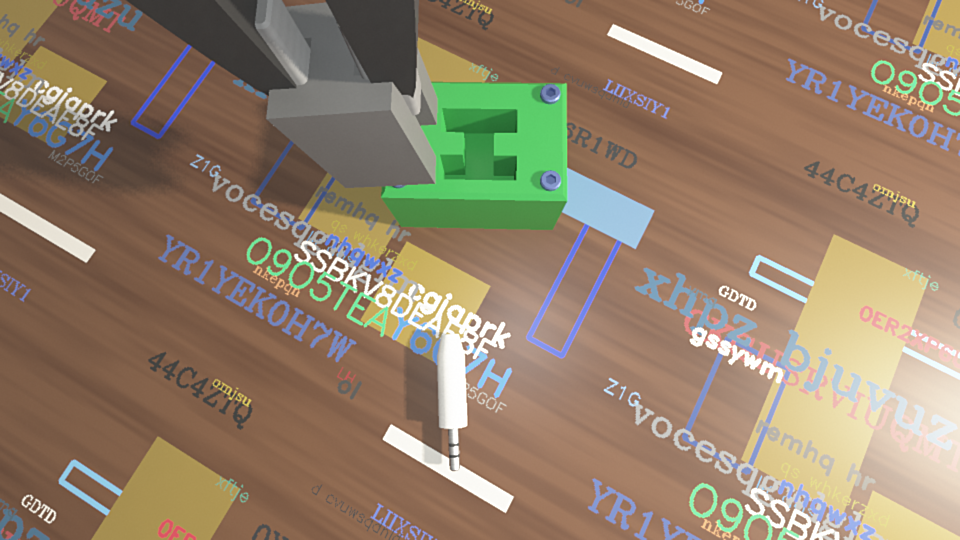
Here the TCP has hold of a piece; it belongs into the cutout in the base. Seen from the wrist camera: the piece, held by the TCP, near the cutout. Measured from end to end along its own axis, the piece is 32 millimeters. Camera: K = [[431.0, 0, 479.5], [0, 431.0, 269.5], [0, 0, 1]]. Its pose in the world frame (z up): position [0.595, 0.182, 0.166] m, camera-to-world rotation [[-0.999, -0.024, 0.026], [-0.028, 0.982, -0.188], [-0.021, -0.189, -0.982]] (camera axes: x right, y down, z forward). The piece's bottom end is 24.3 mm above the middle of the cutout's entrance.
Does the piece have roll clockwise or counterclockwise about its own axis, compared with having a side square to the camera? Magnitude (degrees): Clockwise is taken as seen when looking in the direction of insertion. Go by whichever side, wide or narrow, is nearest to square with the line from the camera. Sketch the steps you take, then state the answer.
Across its bottom, its midline runs from (348, 145) to (436, 140)
Square to the camera, that would run from (354, 168) to (429, 117)
So it's rolled about 34° clockwise
So: clockwise, 34 degrees
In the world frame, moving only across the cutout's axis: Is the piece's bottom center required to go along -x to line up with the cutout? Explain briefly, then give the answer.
Move right ≈ 23.3 mm, along [-0.97, -0.26, 0.00]
Move farther from the camera ≈ 6.9 mm, along [0.26, -0.97, 0.00]
x: 23.3 × -0.97 + 6.9 × 0.26 = -20.8 mm
So: yes
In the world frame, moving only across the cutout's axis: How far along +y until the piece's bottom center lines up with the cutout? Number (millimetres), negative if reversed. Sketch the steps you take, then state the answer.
Move right ≈ 23.3 mm, along [-0.97, -0.26, 0.00]
Move farther from the camera ≈ 6.9 mm, along [0.26, -0.97, 0.00]
y: 23.3 × -0.26 + 6.9 × -0.97 = -12.8 mm
So: -12.8
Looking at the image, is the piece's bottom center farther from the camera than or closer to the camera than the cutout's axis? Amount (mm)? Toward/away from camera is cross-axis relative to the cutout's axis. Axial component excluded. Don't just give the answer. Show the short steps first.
Bottom at (391, 143), cutout at (478, 143)
Gap along the axis ≈ 24.3 mm
Pushed straight in, it lands at (409, 181)
Its miss has a component of 21.0 px closer to the camera
Scale that way ≈ 3.03 px/mm
Offset = 21.0 / 3.03 = 6.9 mm
So: closer, 6.9 mm
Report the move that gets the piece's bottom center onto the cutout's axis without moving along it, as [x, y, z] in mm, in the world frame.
[-20.8, -12.7, 0.0]
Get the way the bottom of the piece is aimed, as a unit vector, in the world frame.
[-0.11, 0.00, -0.99]
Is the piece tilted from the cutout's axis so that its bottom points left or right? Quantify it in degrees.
right, 6 degrees
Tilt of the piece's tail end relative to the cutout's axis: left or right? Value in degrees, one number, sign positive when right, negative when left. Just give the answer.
-6
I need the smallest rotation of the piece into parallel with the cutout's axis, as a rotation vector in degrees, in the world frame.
[0, -6, 0]
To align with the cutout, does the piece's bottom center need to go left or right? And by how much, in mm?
right, 23.3 mm
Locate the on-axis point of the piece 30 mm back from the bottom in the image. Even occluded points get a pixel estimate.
(337, 64)
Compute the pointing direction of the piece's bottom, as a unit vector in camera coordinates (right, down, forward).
[0.13, 0.19, 0.97]
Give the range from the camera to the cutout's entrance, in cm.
13.9 cm
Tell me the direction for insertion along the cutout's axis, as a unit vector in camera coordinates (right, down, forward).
[0.02, 0.19, 0.98]
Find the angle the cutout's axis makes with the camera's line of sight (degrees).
27 degrees
